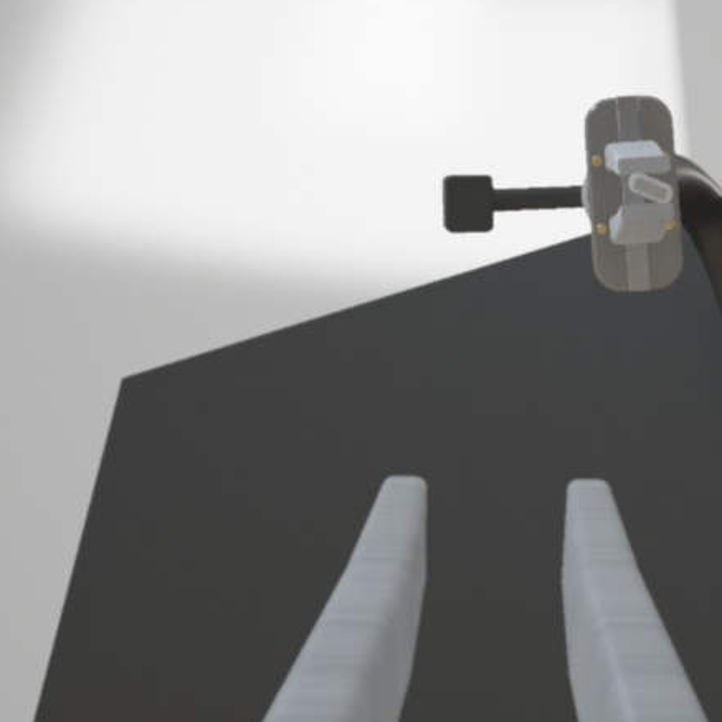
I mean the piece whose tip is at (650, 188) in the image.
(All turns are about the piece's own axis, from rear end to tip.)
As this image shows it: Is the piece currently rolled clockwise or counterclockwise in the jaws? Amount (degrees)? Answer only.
Clockwise, 27°
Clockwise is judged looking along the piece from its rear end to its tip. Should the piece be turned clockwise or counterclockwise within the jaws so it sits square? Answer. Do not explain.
Clockwise
